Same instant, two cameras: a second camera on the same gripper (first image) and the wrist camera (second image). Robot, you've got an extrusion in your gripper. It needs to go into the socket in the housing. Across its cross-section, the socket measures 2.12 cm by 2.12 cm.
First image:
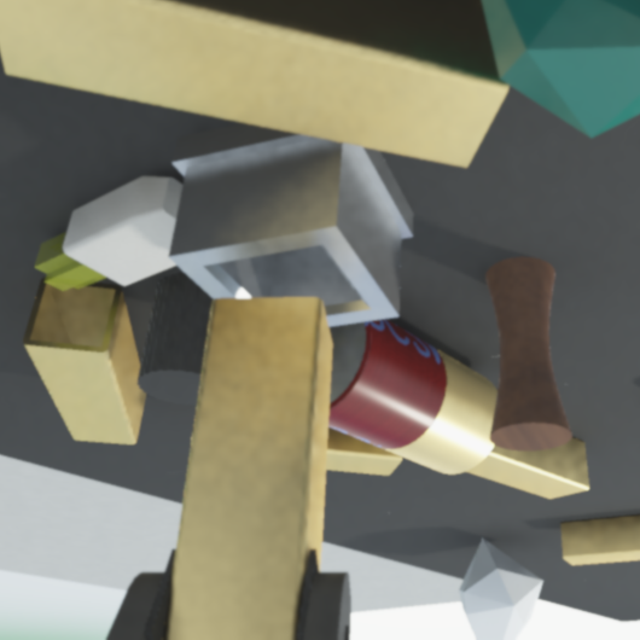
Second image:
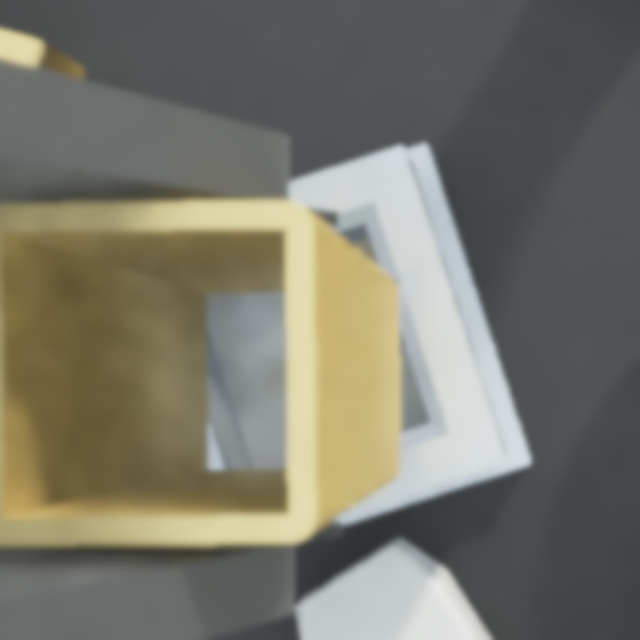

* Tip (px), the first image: (275, 324)
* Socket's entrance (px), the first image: (291, 288)
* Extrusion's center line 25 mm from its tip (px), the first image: (263, 449)
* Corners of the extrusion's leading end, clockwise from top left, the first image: (210, 298), (321, 297), (333, 347), (234, 348)
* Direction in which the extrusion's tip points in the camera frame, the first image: [-0.01, -0.87, 0.49]
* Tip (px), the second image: (295, 380)
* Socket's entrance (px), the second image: (296, 355)
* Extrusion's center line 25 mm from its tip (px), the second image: (257, 378)
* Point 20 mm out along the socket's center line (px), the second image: (269, 355)
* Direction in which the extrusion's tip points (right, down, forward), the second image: [0.01, 0.01, 1.00]
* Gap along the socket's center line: 7.5 mm
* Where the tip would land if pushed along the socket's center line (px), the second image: (304, 379)
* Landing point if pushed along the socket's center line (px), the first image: (279, 290)
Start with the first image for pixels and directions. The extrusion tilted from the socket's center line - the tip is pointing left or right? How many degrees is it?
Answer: Left, 1 degree
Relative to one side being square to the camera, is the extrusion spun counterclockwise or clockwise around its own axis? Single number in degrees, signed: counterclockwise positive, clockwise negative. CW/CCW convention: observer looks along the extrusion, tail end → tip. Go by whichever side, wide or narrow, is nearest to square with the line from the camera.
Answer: +12
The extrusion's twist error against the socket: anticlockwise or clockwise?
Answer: The twist error is clockwise.
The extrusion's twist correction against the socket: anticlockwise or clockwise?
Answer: The twist correction is anticlockwise.
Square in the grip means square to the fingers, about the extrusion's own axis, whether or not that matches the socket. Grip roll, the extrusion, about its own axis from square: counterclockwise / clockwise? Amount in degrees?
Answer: 0 degrees
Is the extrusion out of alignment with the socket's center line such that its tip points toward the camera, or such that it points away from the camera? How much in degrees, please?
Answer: Away, 1 degree
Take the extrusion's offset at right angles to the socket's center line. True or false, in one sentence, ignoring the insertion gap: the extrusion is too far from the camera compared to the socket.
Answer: True, it is too far from the camera.
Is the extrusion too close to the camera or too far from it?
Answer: Too far
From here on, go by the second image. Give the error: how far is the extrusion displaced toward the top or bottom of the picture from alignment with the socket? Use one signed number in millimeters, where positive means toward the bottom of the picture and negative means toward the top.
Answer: +2.4 mm
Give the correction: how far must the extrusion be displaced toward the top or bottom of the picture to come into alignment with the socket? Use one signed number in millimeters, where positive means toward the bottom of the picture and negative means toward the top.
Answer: -2.4 mm
